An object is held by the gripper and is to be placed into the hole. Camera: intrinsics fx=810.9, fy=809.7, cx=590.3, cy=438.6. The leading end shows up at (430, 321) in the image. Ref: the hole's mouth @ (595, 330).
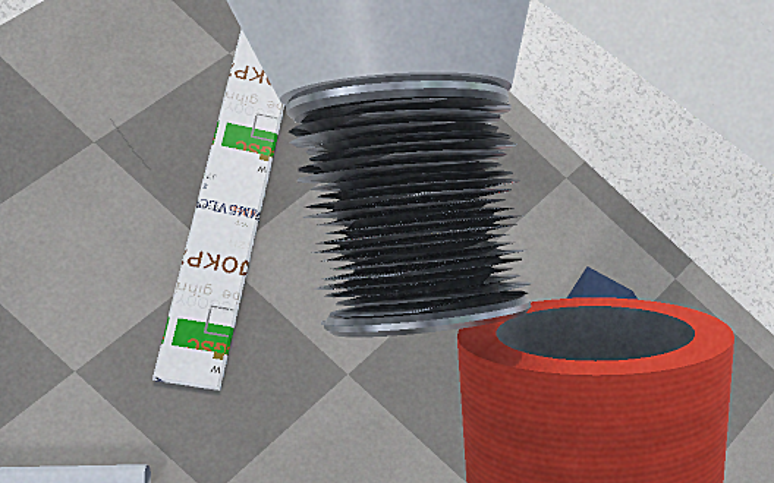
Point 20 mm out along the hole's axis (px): (596, 95)
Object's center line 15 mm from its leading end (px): (402, 123)

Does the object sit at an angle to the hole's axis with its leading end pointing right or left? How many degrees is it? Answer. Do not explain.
4 degrees right

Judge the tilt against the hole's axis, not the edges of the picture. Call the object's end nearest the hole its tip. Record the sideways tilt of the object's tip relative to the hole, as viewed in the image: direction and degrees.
Right, 4°

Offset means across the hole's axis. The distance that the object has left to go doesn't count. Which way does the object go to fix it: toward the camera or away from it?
Away from the camera, 7.9 mm.

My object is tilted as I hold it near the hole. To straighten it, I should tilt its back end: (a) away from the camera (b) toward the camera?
b
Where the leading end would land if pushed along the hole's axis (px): (433, 360)
